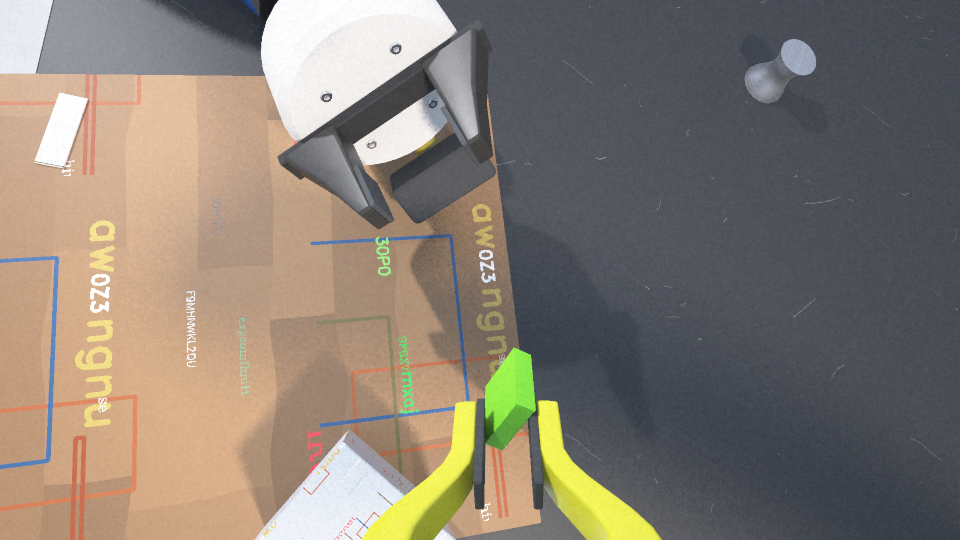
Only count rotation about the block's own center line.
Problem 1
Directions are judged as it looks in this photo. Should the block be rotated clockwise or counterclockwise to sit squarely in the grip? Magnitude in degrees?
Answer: 30° counterclockwise
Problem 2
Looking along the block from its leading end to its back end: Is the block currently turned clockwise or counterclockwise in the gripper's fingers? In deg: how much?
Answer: 30° counterclockwise
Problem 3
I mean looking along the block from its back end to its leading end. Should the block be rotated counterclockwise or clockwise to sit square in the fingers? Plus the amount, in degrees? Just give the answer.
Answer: 30° counterclockwise
